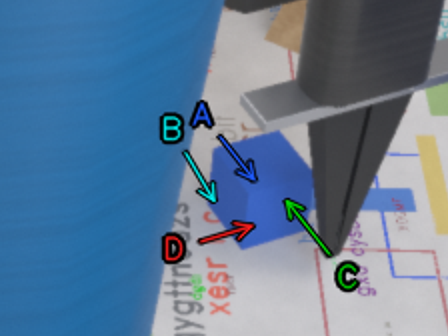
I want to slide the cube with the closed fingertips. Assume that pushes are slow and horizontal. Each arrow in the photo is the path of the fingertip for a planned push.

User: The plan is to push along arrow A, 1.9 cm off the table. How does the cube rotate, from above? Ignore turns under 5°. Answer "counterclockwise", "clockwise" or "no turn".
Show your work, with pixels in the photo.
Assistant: The push goes from [220, 136] to [253, 179].
In the photo, it goes mostly down.
The center of mass is at [260, 189].
The push's line passes through the center of mass.
Pushing down, through the center of mass, slides it with almost no turn.
Answer: no turn
